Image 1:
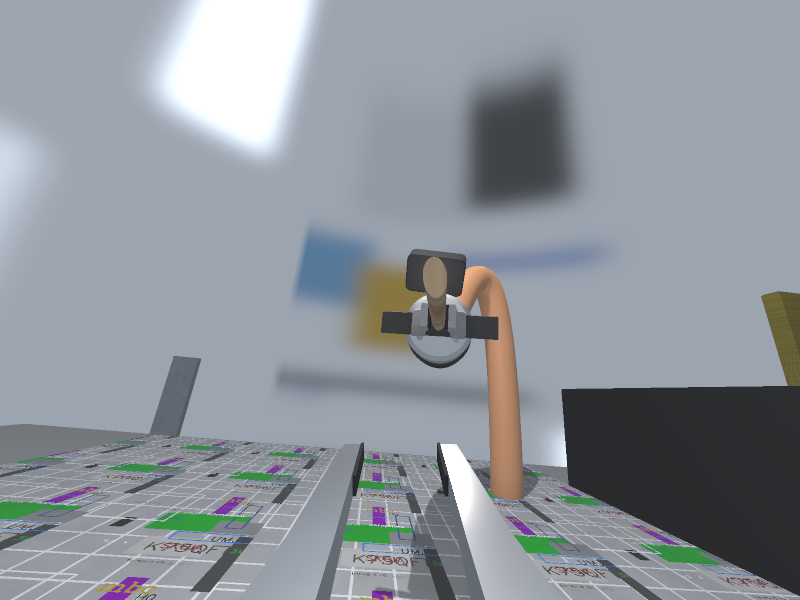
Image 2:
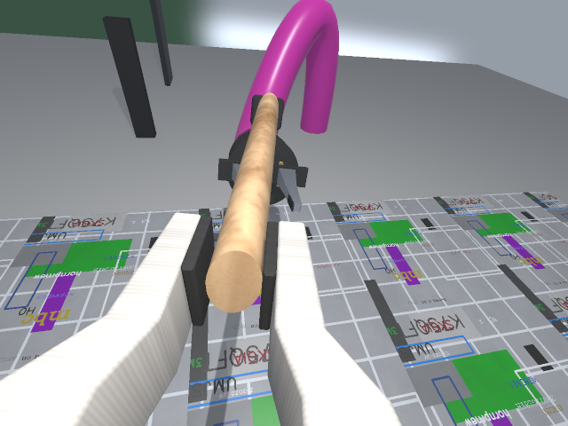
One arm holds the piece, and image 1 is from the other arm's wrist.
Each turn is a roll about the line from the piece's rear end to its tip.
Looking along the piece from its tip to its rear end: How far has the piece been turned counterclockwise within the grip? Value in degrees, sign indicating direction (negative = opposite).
7

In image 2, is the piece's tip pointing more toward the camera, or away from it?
Away
